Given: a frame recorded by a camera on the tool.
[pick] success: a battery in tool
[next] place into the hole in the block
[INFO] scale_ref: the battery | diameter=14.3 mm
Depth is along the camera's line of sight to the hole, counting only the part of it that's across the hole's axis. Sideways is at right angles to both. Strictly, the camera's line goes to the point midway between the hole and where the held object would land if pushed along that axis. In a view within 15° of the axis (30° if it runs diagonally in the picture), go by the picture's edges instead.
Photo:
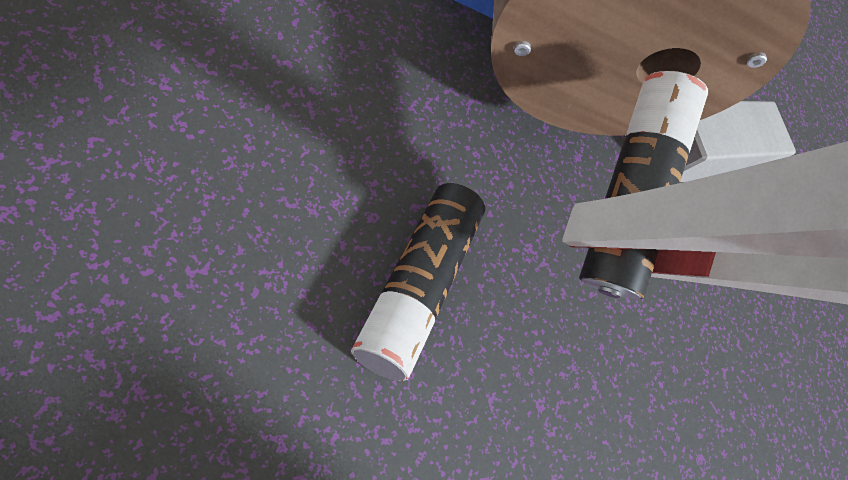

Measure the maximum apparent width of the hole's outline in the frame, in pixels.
65 px
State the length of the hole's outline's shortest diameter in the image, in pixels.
38 px
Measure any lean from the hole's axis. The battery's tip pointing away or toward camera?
toward
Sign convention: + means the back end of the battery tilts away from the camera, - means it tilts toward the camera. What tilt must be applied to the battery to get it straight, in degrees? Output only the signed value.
-7
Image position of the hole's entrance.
(668, 68)
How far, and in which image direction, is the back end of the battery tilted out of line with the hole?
19° to the left
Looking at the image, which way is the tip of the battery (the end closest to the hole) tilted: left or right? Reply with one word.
right
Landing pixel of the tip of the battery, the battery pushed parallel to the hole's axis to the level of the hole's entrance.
(672, 53)
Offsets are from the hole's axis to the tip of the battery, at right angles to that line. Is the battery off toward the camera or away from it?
toward
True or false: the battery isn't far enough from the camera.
True
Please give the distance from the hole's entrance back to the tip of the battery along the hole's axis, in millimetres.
10 mm
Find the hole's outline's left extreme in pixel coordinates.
(636, 74)
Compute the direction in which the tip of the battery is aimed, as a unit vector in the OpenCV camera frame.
[0.34, -0.93, 0.13]
